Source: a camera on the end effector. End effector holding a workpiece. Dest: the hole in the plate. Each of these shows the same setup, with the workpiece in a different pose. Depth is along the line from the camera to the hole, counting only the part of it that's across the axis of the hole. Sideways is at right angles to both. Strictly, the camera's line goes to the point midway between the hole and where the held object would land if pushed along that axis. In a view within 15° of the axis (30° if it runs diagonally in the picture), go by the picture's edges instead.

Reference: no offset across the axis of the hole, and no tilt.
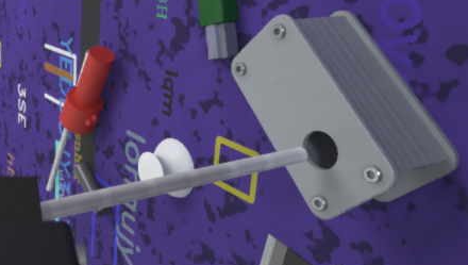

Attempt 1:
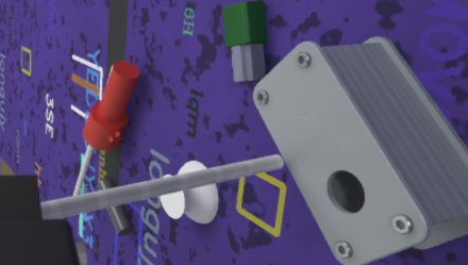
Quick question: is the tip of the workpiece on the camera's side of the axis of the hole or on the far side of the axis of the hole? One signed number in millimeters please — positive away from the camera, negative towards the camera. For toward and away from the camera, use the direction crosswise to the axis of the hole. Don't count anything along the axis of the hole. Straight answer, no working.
19.5
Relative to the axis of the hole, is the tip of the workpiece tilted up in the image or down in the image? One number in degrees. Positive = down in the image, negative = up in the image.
-2
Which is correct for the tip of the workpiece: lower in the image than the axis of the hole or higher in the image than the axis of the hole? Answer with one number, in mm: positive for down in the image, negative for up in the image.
-12.4
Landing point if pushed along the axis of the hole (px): (284, 160)

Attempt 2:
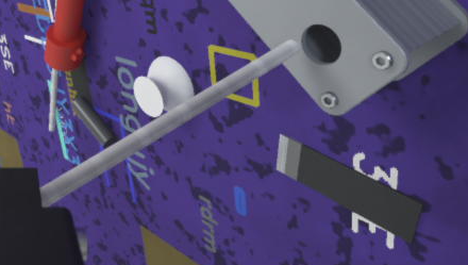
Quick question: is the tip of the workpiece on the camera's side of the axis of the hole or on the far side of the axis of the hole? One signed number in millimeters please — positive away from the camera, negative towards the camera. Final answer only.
4.3
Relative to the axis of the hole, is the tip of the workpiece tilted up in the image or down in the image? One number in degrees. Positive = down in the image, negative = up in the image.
-3
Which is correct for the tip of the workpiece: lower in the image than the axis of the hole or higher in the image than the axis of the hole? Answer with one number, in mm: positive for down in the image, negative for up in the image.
-3.1
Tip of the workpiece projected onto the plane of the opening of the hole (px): (304, 41)

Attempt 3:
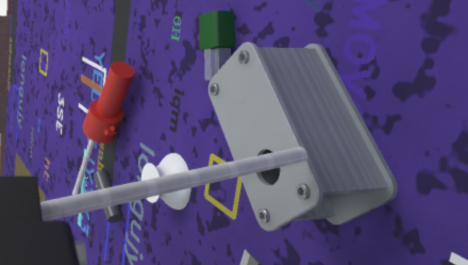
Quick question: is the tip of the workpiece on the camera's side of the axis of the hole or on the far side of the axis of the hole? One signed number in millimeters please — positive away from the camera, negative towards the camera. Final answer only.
-20.8
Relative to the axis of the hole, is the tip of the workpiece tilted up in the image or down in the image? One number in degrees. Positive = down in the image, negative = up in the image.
-7
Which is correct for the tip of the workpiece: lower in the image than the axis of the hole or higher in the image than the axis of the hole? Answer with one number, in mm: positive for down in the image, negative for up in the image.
-3.6
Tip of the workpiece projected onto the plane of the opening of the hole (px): (311, 153)

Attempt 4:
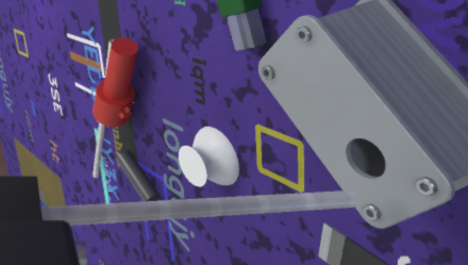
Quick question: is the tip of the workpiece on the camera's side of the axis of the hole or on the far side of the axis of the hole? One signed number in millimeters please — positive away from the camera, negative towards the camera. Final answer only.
-0.7
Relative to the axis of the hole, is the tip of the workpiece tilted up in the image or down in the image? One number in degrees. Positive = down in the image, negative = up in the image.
18
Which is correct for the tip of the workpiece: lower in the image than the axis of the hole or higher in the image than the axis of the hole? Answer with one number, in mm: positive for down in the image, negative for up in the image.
8.0
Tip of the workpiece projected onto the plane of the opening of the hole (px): (384, 182)
